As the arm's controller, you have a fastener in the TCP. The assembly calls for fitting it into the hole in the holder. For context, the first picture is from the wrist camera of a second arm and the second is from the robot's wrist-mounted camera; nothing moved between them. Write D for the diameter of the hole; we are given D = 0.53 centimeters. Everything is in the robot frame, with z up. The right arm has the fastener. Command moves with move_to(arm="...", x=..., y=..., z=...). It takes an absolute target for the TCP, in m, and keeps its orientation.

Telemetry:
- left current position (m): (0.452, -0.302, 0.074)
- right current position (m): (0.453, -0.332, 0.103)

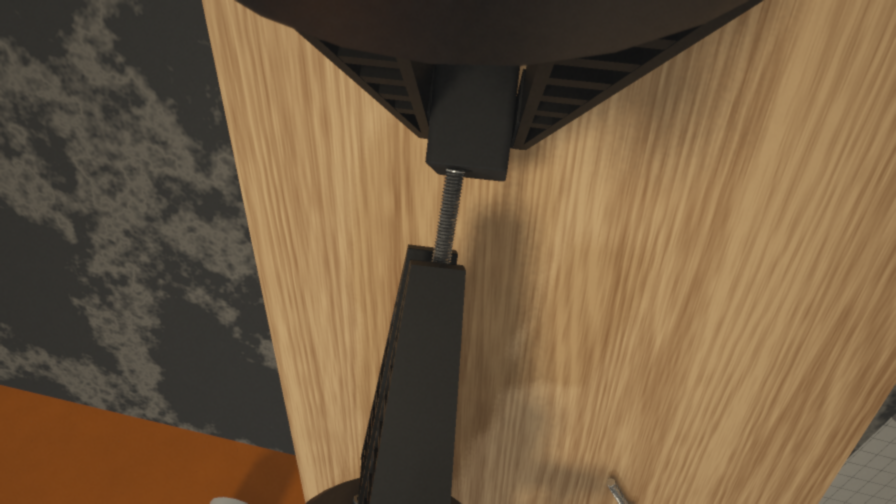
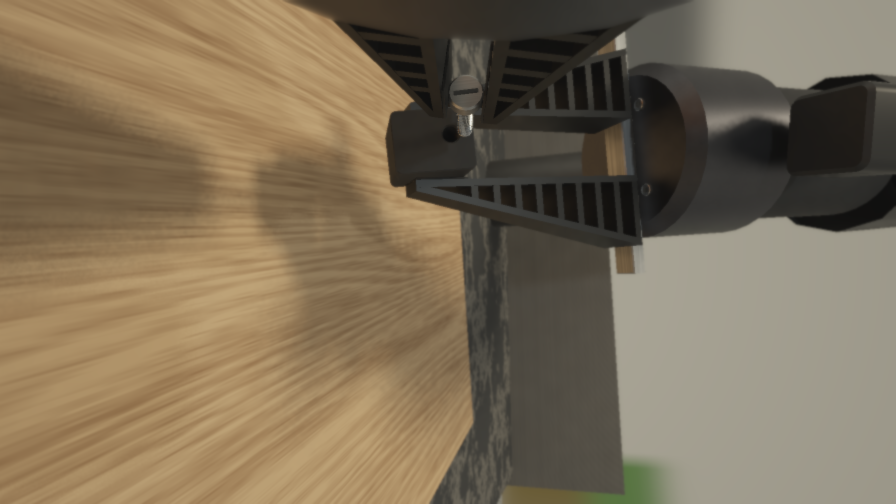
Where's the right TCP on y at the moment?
-0.332
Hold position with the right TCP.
move_to(arm="right", x=0.453, y=-0.332, z=0.103)
